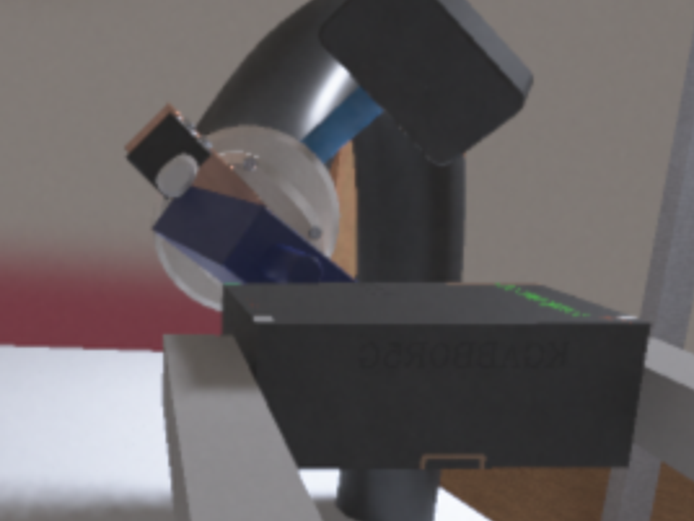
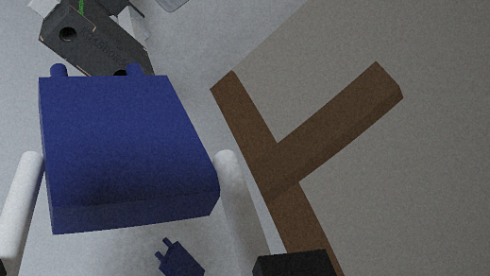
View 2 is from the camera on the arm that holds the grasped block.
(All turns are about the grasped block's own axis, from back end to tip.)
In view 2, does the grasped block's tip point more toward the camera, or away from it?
away
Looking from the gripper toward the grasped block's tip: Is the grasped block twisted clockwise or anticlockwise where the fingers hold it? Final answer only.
clockwise
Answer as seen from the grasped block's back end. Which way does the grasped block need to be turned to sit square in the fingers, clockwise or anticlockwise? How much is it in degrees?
10° anticlockwise
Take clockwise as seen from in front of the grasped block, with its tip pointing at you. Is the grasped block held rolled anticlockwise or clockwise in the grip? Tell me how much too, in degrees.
10° anticlockwise
